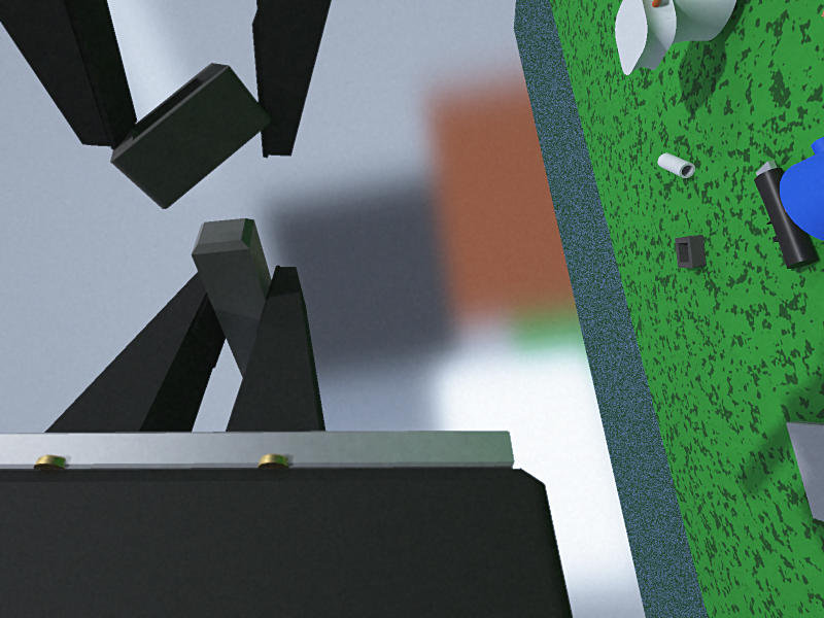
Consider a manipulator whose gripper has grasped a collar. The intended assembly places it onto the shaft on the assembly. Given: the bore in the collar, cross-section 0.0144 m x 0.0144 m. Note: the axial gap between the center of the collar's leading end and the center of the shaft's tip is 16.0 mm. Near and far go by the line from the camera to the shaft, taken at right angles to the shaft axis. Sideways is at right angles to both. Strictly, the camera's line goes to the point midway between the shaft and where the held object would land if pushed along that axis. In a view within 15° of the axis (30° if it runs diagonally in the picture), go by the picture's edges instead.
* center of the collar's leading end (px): (210, 153)
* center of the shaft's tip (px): (222, 230)
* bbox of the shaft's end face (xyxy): [197, 218, 245, 244]
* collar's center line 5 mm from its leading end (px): (188, 130)
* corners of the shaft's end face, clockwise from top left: (204, 222), (245, 218), (241, 239), (197, 244)
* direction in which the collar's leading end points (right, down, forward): [0.48, 0.61, 0.63]
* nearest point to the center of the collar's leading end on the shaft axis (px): (195, 154)
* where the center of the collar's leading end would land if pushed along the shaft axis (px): (235, 229)
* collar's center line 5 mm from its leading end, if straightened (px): (201, 125)
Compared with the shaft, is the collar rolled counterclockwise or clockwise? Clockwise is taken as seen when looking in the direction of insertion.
counterclockwise
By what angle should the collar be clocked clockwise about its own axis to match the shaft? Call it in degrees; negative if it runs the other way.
22
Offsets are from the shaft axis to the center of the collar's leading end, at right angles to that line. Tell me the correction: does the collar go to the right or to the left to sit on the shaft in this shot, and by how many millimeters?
To the left, 2.4 millimeters
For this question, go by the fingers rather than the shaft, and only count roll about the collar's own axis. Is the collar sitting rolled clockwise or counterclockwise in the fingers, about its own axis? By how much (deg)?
counterclockwise, 20°
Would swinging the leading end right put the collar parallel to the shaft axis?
no
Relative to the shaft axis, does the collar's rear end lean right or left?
left
